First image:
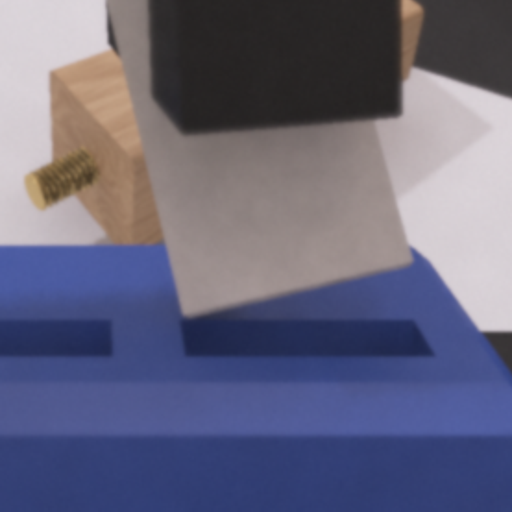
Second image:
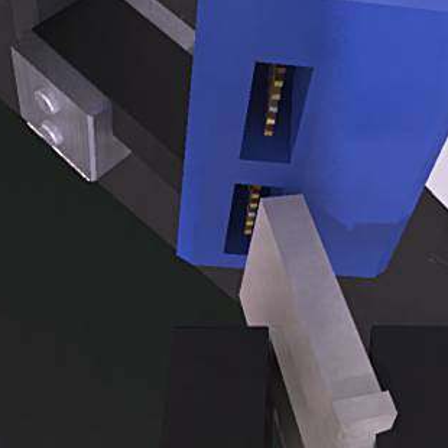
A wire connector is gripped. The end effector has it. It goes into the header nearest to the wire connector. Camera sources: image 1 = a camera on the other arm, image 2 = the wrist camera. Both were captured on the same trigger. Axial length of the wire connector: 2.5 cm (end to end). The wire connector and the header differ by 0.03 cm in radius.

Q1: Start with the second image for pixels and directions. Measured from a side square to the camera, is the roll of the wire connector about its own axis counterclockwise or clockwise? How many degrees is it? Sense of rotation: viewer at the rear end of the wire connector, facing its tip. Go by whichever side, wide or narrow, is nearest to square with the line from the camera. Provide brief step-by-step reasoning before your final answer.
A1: Across its tip, its midline runs from x=248, y=246 to x=288, y=241
Square to the camera, that would run from x=249, y=251 to x=288, y=236
So it's rolled about 22° clockwise
So: 22 degrees clockwise
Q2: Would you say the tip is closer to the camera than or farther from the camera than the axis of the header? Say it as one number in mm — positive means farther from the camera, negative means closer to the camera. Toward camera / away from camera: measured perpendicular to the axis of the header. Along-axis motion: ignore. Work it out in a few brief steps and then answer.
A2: The second image: tip at x=269, y=244, header at x=251, y=222
The first image: tip at x=296, y=287, header at x=303, y=337
Let g be the gap along the axis, d the offset away from the second image's camera, and s the offset to the right in the second image
s ≈ 2.0 mm
In the second image it looks 2.2 mm out along the axis: 0.88 g + 0.48 d - 0.01 s = 2.2
In the first image it looks -0.5 mm across the axis (right is positive): 0.97 d - 0.26 s = -0.5
Solving: g = 2.5 mm, d = 0.0 mm
So: 0.0
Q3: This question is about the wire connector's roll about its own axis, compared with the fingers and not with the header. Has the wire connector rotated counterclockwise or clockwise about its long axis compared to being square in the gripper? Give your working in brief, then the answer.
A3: Across its tip, its midline runs from x=248, y=246 to x=288, y=241
Square in the fingers, that would run from x=248, y=249 to x=289, y=239
So it's rolled about 12° clockwise
So: Clockwise
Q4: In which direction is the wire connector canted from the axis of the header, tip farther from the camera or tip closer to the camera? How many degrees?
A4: 13 degrees farther
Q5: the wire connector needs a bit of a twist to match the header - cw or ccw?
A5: ccw
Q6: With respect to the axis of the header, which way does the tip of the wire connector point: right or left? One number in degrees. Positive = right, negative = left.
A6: -17
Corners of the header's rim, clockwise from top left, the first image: x=179, y=320, x=413, y=320, x=435, y=356, x=185, y=356
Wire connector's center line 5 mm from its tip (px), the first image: x=276, y=211
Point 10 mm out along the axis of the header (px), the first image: x=306, y=186
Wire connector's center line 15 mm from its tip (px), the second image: x=310, y=367
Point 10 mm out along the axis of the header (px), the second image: x=246, y=312
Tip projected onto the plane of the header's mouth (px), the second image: x=270, y=223
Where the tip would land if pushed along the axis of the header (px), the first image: x=295, y=323
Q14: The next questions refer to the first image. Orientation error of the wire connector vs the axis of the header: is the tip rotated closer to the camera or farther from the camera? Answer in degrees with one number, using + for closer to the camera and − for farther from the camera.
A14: +14
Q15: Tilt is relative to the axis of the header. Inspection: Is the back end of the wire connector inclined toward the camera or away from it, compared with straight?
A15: The back end is inclined 14° away from the camera.
